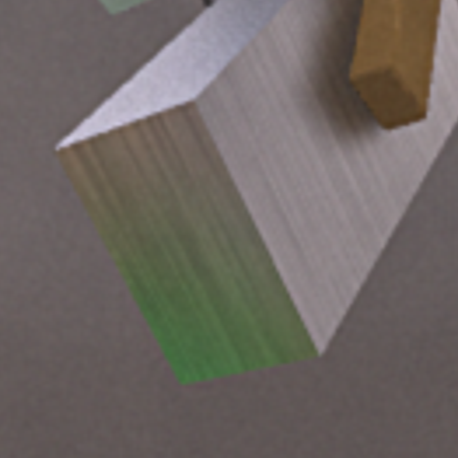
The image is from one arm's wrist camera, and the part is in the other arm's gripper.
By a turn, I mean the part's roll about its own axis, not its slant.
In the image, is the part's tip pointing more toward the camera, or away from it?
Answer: Toward
